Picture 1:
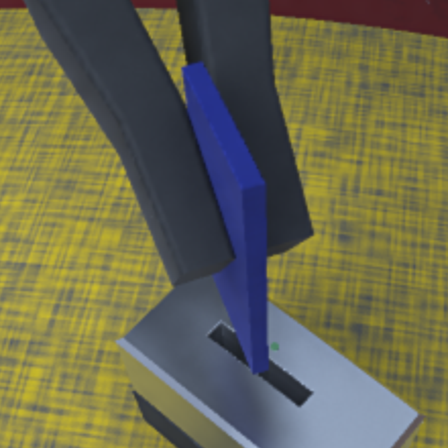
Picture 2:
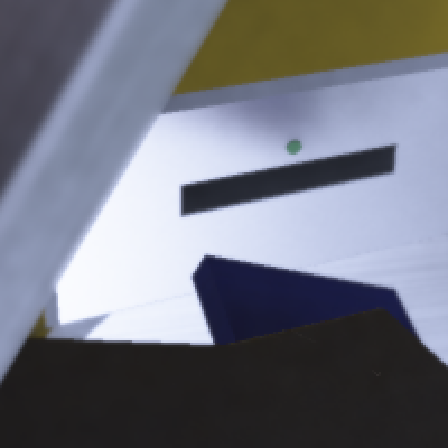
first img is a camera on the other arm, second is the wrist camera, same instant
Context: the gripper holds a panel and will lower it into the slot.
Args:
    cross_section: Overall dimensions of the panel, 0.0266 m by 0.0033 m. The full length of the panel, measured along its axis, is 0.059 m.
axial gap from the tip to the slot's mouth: 18.0 mm
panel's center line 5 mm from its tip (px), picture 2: (309, 308)
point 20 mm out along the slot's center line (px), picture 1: (258, 320)
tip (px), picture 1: (238, 318)

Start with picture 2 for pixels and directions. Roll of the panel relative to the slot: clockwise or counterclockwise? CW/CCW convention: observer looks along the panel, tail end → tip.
clockwise

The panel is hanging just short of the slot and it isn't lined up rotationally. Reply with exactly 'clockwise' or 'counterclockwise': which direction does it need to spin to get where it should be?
counterclockwise
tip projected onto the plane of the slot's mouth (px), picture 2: (260, 195)

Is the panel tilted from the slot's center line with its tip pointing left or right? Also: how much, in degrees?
right, 0.3°
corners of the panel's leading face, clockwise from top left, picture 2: (204, 252), (394, 287), (381, 307), (190, 275)
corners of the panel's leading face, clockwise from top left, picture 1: (210, 271), (224, 266), (268, 370), (253, 375)
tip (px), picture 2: (298, 281)
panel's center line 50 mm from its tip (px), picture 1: (224, 160)
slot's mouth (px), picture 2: (292, 179)
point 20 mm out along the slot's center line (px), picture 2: (337, 273)
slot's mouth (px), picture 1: (259, 362)
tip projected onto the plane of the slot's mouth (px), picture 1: (241, 357)
